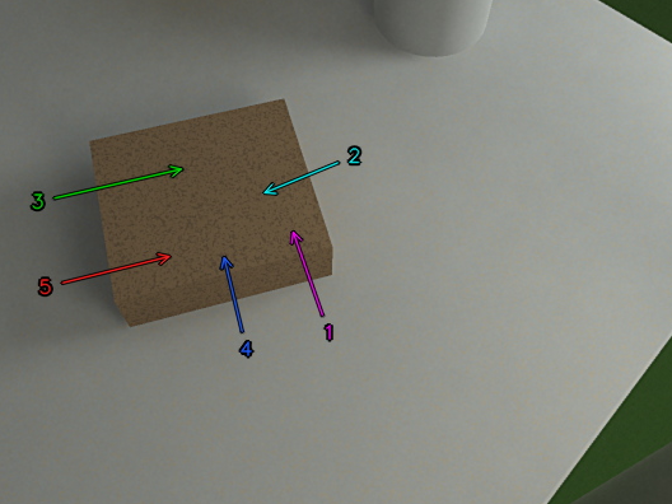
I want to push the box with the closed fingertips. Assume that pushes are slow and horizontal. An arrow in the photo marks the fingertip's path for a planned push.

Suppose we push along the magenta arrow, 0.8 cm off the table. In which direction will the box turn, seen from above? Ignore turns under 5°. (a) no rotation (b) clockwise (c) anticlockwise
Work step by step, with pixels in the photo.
The push goes from [322, 315] to [293, 232].
In the photo, it goes mostly up.
The center of mass is at [210, 207]. Projected to the push's height, it's at [212, 216].
The push's line passes right of the center of mass.
Pushing up, right of the center of mass, turns it counterclockwise.
Answer: c
